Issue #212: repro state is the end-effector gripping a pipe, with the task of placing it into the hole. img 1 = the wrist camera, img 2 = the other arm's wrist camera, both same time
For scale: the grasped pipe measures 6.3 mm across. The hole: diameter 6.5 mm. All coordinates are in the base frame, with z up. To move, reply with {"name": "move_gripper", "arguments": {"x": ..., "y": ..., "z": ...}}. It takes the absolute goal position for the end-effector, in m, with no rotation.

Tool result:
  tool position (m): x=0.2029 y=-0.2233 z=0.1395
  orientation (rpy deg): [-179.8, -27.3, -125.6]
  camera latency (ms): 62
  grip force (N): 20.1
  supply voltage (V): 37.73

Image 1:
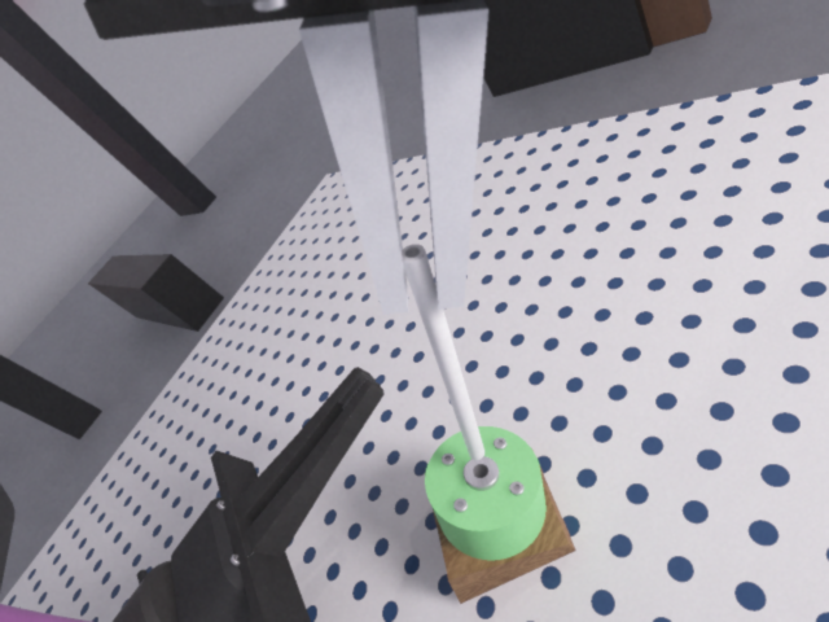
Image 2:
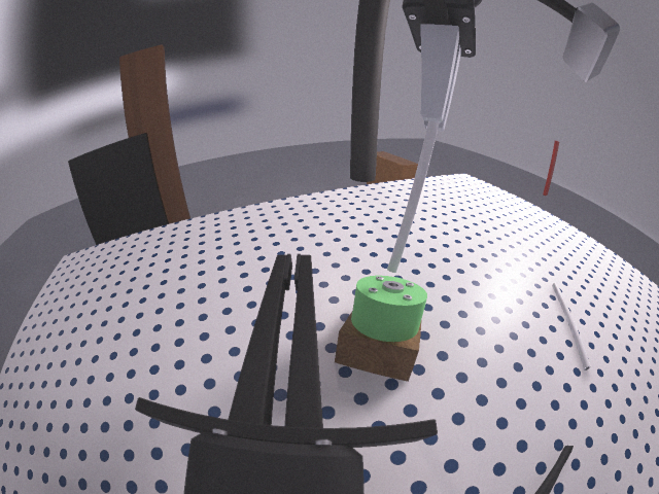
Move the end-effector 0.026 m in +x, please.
{"name": "move_gripper", "arguments": {"x": 0.2289, "y": -0.2233, "z": 0.1395}}
